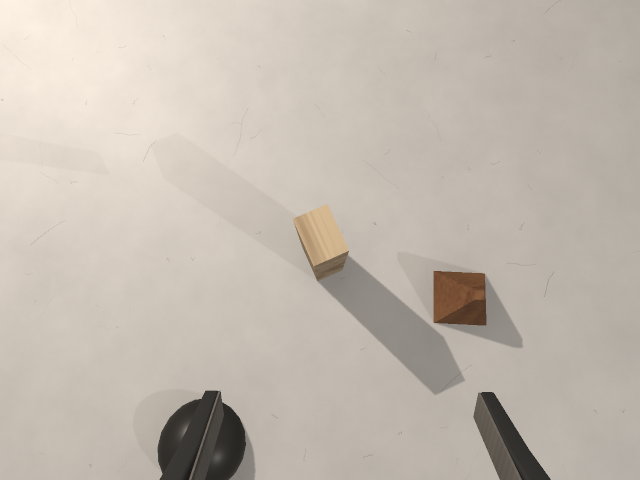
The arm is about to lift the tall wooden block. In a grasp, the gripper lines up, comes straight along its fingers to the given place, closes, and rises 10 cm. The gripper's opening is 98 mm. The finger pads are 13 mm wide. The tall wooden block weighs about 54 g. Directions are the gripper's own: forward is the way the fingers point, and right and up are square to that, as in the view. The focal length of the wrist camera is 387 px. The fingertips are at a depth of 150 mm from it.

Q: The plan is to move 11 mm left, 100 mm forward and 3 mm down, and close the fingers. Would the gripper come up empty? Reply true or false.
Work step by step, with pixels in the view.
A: Open fingertips: [244, 280] and [400, 281]
Their height above the table: 106 mm
Way in: clear.
Between the pads: nothing. They close 8 mm short of it.
Answer: true

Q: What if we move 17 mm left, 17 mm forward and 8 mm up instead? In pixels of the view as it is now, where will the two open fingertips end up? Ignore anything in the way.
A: [189, 357] and [423, 358]

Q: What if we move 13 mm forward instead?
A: [230, 378] and [464, 379]

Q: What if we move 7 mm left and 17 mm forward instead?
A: [215, 372] and [444, 373]
